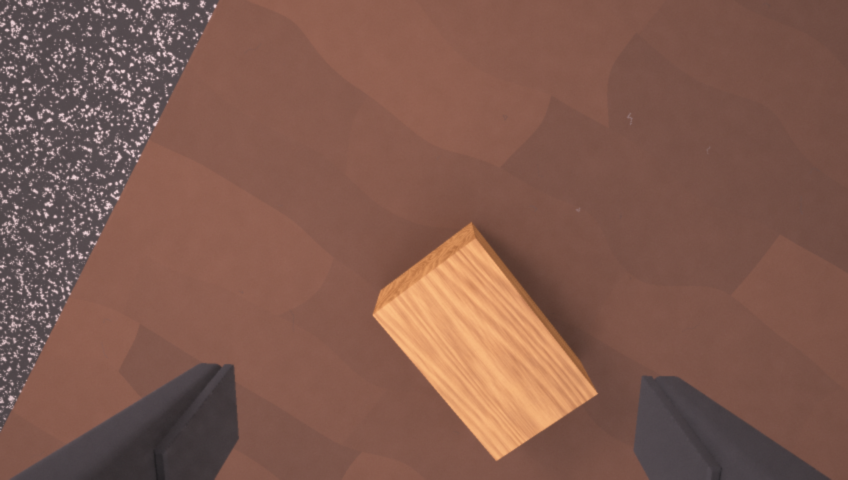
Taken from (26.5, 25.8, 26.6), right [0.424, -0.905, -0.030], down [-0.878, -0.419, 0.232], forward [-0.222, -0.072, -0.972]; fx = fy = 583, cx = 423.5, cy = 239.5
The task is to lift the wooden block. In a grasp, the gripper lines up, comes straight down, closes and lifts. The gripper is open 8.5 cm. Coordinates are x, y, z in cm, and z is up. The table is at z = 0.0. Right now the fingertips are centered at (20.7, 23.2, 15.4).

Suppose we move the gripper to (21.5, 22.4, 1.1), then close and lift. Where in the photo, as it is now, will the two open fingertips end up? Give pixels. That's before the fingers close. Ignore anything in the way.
(368, 236) and (558, 240)

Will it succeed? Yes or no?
No

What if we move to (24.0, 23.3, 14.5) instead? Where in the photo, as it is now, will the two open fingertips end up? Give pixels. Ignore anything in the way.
(301, 257) and (698, 266)

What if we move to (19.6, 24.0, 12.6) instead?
(228, 372) and (552, 381)

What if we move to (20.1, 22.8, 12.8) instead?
(276, 378) and (607, 388)

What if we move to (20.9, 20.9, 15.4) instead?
(335, 437) and (732, 449)
